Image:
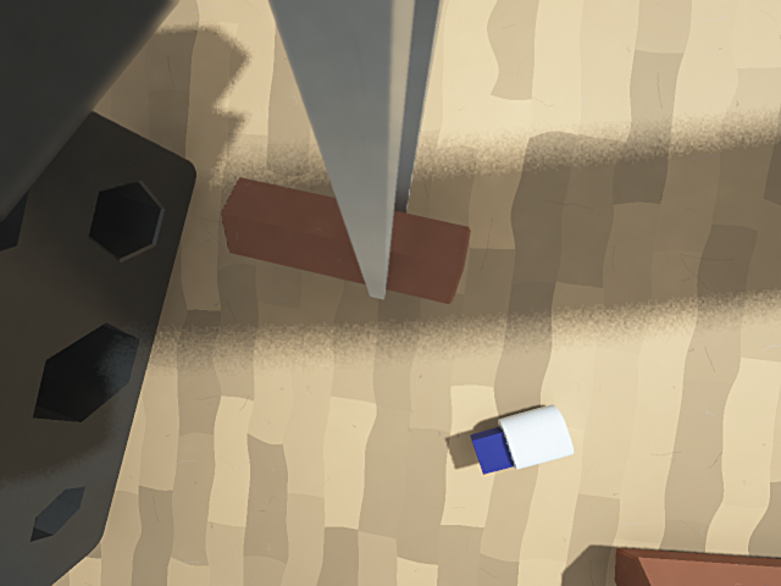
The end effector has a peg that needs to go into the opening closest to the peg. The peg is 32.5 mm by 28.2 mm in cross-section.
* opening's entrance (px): (130, 221)
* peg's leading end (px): (243, 217)
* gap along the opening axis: 45.2 mm

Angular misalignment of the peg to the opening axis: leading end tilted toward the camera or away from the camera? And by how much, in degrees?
0.5 deg away
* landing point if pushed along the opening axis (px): (141, 184)

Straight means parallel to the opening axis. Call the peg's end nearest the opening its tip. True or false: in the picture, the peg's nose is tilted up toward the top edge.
False

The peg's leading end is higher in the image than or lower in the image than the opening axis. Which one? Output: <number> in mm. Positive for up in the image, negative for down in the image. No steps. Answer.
+15.9

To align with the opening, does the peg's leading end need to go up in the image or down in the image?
down
